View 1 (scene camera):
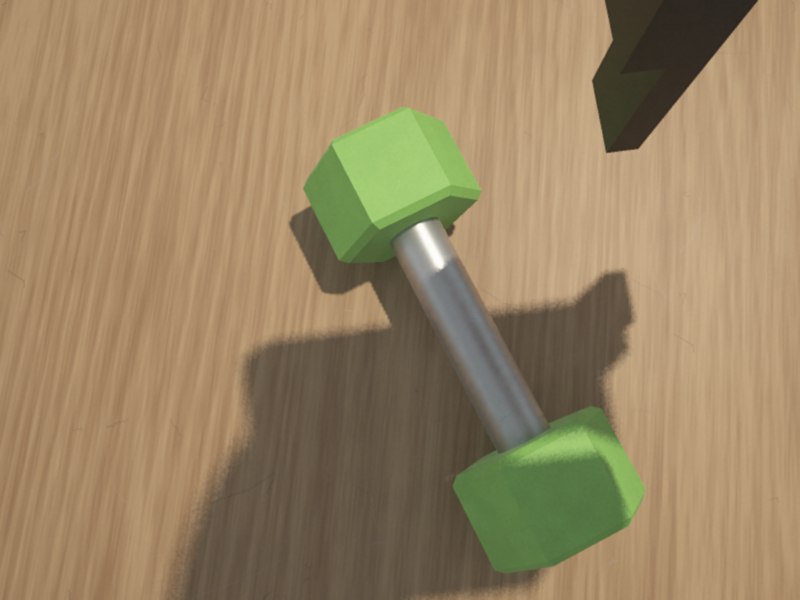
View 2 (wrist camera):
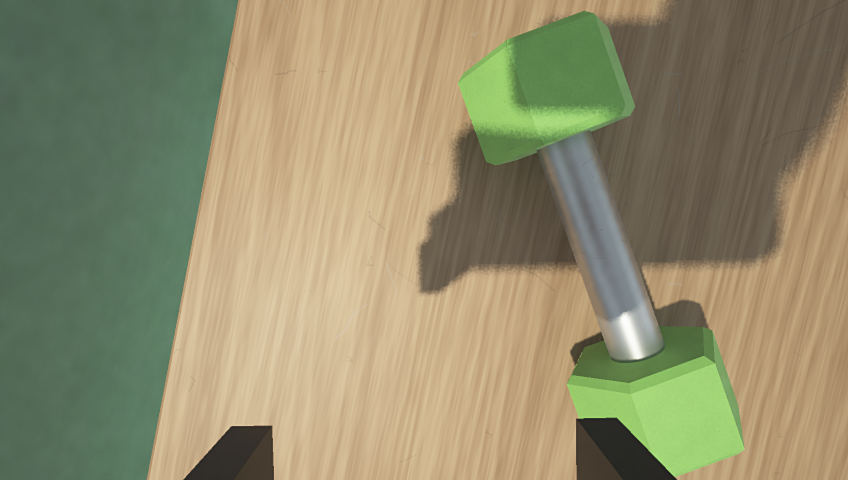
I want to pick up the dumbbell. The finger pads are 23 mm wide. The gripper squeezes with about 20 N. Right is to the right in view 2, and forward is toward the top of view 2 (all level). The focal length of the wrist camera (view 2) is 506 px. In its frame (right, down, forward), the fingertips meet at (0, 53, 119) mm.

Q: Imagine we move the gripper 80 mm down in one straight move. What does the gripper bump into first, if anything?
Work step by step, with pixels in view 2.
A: Path of the gripper's tip: (425, 466) to (423, 365)
Height above the table: 138 mm to 58 mm
Nothing is in the way.
Answer: Nothing

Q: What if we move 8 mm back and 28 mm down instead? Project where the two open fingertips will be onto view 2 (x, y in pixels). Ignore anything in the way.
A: (303, 448) and (544, 442)

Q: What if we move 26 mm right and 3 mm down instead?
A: (389, 463) and (678, 456)
